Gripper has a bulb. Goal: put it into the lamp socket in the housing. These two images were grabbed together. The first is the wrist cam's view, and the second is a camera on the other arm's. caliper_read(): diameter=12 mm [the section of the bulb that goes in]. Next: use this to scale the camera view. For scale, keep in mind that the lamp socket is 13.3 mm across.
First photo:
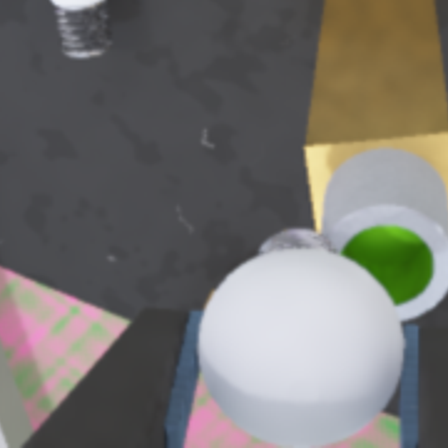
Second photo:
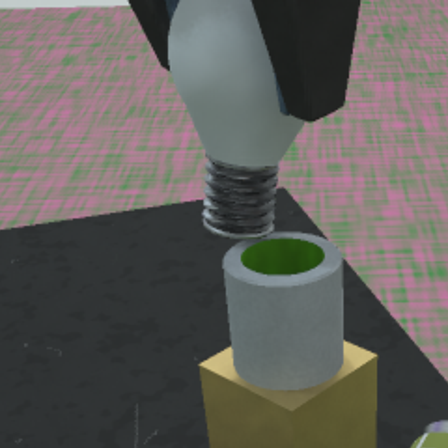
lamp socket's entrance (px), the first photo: [386, 266]
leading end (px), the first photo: [298, 266]
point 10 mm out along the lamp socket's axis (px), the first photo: [386, 304]
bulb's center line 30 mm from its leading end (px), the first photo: [301, 360]
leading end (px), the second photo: [237, 226]
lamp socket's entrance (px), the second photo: [282, 256]
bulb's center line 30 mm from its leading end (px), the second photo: [252, 28]
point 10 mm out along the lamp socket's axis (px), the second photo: [279, 194]
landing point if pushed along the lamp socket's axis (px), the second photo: [238, 232]
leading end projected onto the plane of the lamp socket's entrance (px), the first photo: [298, 263]
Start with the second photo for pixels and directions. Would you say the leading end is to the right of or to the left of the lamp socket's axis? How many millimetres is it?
left, 6.9 mm
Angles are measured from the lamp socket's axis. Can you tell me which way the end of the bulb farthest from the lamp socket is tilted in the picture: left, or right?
Right
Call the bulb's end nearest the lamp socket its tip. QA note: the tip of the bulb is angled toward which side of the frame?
Left
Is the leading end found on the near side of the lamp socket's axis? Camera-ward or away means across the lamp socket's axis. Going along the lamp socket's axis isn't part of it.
no
